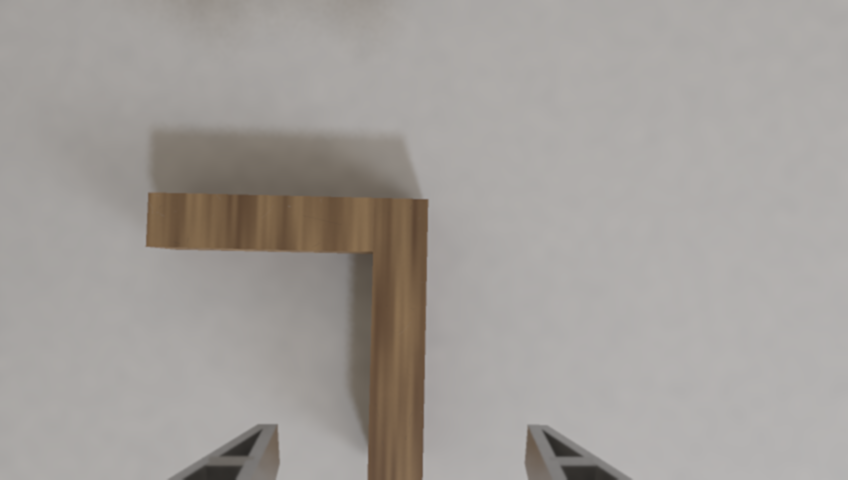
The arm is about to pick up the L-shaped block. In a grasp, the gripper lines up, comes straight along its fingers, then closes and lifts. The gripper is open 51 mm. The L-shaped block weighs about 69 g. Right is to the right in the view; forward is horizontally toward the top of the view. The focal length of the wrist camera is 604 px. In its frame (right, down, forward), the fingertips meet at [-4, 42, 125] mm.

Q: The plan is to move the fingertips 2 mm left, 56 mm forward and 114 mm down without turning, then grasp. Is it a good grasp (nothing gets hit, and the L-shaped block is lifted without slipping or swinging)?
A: No

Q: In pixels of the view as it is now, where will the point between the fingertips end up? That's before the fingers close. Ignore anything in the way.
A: [398, 220]

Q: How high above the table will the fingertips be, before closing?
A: 18 mm
